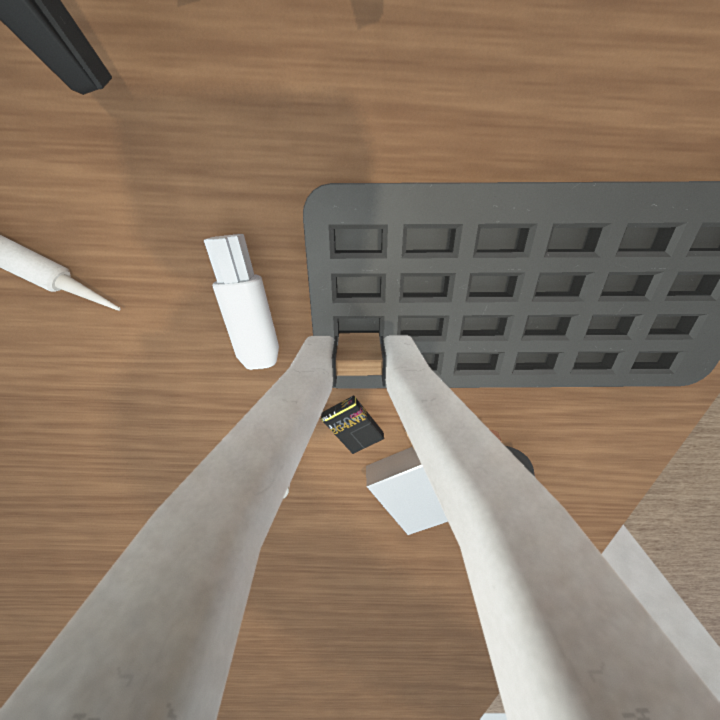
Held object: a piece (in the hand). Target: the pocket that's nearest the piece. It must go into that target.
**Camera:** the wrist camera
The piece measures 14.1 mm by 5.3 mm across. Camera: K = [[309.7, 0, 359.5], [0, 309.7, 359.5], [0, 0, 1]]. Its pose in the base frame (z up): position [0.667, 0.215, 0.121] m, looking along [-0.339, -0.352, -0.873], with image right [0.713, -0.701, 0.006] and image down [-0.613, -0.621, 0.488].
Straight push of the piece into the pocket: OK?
Yes. It's lined up and straight, so slide it straight in.

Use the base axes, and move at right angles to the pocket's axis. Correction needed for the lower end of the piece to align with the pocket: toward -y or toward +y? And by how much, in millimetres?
0.0 mm

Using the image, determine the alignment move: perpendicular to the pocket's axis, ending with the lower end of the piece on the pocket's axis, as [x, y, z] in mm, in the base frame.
[0.0, 0.0, 0.0]

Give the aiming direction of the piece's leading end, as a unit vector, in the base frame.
[0.00, 0.00, -1.00]
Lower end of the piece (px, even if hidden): (359, 339)
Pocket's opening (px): (358, 329)
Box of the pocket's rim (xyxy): [337, 319, 380, 338]
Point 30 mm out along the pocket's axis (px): (359, 368)
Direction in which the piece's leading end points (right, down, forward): [-0.01, -0.49, 0.87]
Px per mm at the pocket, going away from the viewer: 2.4
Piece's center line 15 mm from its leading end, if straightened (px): (359, 359)
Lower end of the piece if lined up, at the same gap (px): (359, 339)
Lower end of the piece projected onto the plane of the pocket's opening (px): (358, 329)
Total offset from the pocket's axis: 0.0 mm
